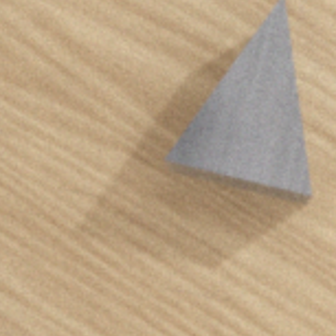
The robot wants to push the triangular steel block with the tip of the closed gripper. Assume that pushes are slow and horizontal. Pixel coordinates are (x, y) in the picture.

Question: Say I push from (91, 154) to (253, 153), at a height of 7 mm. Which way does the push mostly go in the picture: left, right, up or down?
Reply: right

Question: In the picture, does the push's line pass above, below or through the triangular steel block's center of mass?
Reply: Below it

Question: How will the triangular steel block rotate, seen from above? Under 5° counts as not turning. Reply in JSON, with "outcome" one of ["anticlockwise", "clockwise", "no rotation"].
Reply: {"outcome": "anticlockwise"}
